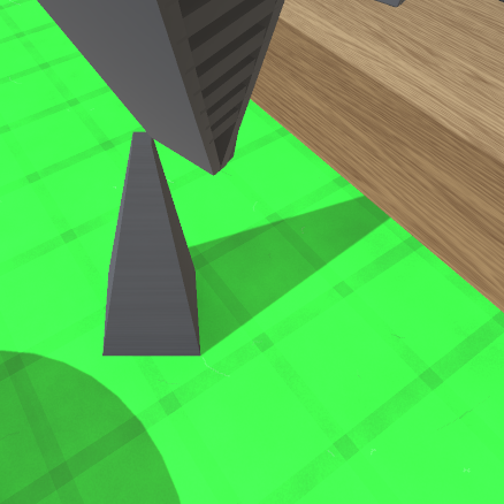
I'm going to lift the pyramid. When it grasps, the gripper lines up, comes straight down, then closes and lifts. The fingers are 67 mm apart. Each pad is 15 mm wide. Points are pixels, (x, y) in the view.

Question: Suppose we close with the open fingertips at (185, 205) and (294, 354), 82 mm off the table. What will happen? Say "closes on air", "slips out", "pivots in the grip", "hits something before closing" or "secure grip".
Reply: hits something before closing
